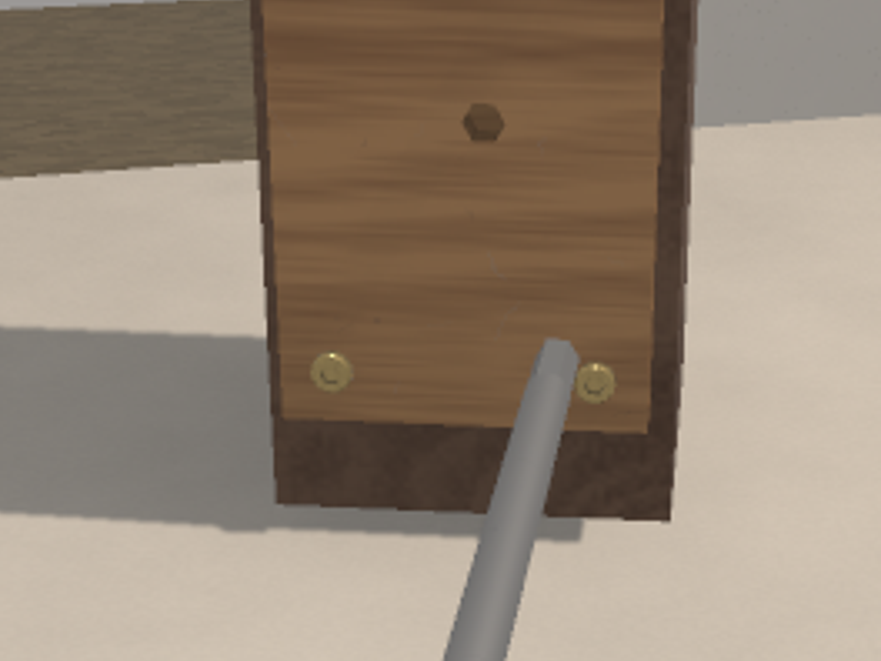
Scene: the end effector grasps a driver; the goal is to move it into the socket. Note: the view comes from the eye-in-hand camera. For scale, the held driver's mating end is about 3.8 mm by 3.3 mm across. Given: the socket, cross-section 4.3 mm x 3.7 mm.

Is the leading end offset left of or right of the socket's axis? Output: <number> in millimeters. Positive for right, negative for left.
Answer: +13
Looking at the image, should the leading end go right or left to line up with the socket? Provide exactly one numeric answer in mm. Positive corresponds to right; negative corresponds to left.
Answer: -13
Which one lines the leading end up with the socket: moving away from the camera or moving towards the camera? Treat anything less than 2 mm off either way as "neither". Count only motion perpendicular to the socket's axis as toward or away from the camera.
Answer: towards
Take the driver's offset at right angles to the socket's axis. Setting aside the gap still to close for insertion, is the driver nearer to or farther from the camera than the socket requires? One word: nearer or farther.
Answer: farther
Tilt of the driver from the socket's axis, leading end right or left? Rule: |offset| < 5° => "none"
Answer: none
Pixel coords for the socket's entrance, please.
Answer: [483, 123]
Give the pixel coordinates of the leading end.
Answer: [557, 357]
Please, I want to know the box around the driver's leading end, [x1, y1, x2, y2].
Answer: [537, 338, 578, 375]
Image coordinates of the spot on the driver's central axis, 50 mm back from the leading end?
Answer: [492, 593]
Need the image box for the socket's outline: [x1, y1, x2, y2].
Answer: [462, 103, 504, 142]
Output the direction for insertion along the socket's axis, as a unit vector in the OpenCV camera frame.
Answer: [0.07, -0.47, 0.88]
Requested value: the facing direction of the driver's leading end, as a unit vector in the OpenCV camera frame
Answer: [0.08, -0.45, 0.89]
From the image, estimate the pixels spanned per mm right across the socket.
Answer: 10.3
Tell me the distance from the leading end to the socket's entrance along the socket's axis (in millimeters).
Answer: 32 mm
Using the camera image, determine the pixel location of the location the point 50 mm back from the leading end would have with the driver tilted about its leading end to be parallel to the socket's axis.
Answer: [499, 607]
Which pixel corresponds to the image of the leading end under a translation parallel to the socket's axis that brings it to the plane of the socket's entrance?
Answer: [583, 249]
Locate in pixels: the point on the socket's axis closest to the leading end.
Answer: [442, 215]
